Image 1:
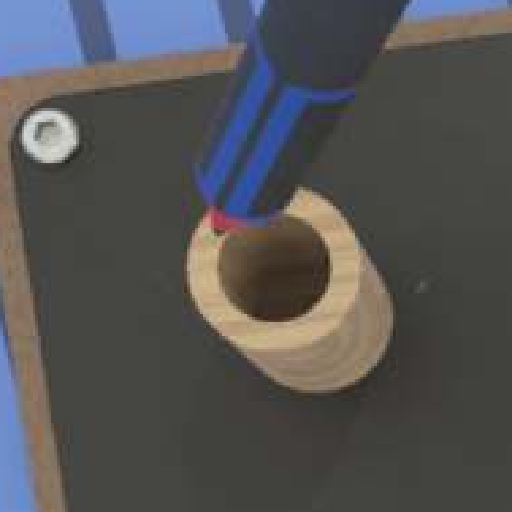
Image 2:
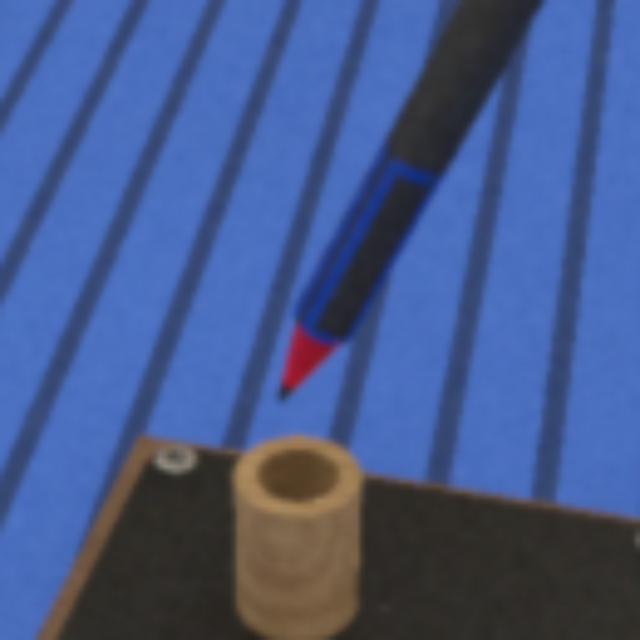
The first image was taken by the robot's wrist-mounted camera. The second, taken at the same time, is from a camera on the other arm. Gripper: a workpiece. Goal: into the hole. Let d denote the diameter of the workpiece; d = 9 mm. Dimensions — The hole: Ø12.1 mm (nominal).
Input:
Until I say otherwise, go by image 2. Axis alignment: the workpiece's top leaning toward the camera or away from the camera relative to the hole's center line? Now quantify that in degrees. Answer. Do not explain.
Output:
Toward, 5 degrees

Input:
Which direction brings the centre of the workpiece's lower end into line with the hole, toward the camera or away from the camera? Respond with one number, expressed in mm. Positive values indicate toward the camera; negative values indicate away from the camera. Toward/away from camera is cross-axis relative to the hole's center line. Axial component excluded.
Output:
+1.9

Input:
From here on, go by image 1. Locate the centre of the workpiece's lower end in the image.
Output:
(217, 231)

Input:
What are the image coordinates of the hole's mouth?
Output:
(274, 267)

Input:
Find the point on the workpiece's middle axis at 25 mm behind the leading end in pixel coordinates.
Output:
(264, 140)

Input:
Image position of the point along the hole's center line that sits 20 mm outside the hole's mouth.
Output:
(232, 216)

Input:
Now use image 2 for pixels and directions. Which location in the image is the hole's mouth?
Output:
(297, 475)

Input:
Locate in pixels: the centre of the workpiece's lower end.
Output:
(279, 401)

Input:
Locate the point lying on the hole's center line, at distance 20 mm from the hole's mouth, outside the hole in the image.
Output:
(298, 364)

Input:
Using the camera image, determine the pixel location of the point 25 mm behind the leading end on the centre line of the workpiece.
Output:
(350, 273)

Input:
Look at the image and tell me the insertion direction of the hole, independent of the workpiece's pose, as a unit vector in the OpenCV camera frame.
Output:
[0.04, 0.76, 0.65]

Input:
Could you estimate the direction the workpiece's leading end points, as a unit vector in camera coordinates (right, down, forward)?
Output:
[-0.33, 0.65, 0.69]

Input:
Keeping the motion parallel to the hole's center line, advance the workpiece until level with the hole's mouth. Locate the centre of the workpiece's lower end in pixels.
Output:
(279, 466)

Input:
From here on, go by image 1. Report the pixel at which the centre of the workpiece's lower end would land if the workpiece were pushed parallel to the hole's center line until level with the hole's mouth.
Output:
(244, 261)
